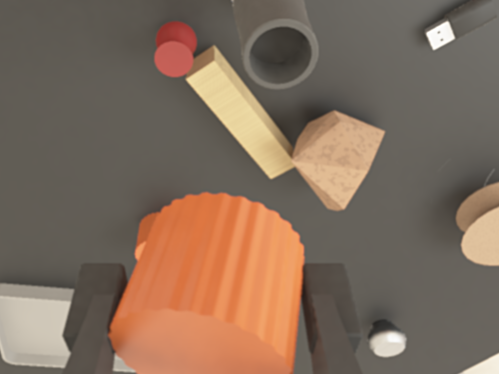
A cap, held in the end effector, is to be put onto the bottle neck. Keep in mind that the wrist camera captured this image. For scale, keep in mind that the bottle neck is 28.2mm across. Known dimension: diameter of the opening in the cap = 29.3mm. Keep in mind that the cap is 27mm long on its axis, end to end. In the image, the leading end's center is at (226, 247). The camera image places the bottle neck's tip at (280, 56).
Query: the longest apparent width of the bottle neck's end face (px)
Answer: 75 px
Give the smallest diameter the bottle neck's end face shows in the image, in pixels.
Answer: 66 px
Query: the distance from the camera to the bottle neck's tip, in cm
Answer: 17.7 cm
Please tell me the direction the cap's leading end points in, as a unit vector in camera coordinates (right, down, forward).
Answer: [0.21, -0.66, 0.72]
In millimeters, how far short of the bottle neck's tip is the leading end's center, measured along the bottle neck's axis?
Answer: 88.3 mm
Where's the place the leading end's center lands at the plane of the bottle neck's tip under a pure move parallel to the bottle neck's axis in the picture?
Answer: (220, 65)
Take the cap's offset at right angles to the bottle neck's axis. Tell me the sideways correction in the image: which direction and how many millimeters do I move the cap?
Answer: Right, 22.3 mm
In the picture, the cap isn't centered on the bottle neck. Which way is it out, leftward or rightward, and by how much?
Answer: Leftward, 22.3 mm
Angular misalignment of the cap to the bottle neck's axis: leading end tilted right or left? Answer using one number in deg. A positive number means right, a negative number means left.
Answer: 13
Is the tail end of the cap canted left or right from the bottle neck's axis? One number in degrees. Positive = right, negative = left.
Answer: -13
